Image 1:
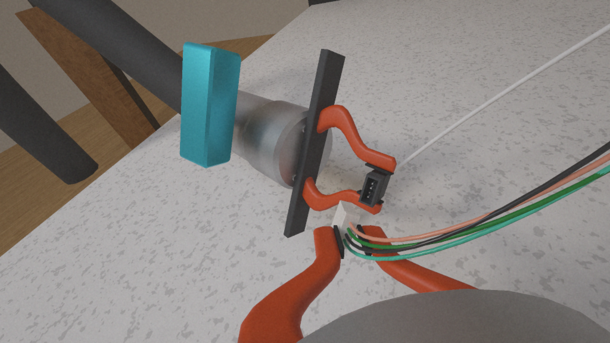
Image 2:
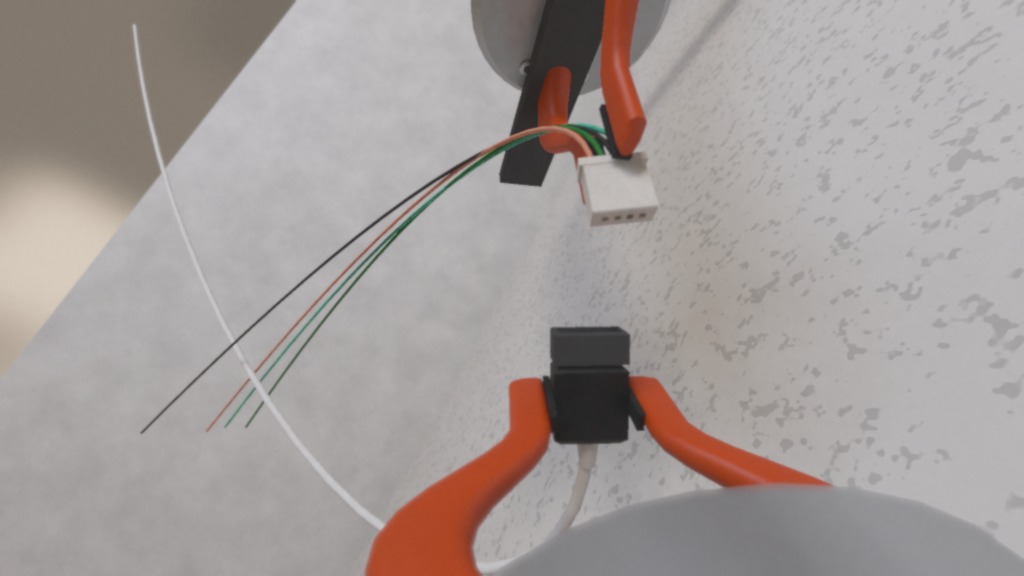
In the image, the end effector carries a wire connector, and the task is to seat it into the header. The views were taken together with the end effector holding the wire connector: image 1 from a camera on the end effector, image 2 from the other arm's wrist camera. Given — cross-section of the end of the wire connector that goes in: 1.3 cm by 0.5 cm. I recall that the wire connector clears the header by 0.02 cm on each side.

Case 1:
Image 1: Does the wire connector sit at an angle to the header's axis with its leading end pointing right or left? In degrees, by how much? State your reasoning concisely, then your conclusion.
Leading end at (340,214)
10 mm back along its center line: (344,225)
If it were straight, that would be at (330,222)
The difference has a component of 13.0 px right
At about 2.36 px/mm, that's 13.0 / 2.36 = 5.5 mm
Its rear end leans asin(5.5 / 10) = 33° that way, so its leading end points left
=> 33° left
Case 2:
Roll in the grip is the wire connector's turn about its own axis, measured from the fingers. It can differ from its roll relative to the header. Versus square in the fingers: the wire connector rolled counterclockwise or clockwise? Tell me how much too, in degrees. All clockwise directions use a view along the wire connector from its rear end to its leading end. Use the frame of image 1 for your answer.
16° clockwise
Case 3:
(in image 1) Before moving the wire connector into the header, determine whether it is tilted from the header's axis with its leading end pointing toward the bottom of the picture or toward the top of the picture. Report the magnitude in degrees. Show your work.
Leading end at (340,214)
10 mm back along its center line: (344,225)
If it were straight, that would be at (330,222)
The difference has a component of 1.7 px toward the bottom of the picture
At about 2.32 px/mm, that's 1.7 / 2.32 = 0.7 mm
Its rear end leans asin(0.7 / 10) = 4° that way, so its leading end points toward the top of the picture
=> 4° up
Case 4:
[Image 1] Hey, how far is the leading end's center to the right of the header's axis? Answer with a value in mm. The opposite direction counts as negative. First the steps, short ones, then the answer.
Leading end at (340,214), header at (369,191)
Gap along the axis ≈ 23.7 mm
Pushed straight in, it lands at (359,199)
Its miss has a component of 9.6 px left
Scale that way ≈ 1.93 px/mm
Offset = 9.6 / 1.93 = 5.0 mm
=> -5.0
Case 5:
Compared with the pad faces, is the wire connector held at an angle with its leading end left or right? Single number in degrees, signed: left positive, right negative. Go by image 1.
0
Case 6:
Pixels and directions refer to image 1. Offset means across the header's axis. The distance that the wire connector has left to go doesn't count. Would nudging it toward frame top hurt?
No
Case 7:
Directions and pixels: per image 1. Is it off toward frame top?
No
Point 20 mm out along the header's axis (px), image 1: (355,202)
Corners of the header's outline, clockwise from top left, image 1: (368,177), (378,181), (370,205), (360,200)
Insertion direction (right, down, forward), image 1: [0.53, -0.18, 0.83]
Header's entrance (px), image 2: (588,329)
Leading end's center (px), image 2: (623,217)
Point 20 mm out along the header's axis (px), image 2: (589,236)
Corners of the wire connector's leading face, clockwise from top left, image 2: (593,212), (659,206), (653,221), (590,227)
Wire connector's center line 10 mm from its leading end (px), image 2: (614,179)
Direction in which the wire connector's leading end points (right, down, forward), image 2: [0.08, 0.88, -0.47]
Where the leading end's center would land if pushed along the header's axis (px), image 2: (622,332)
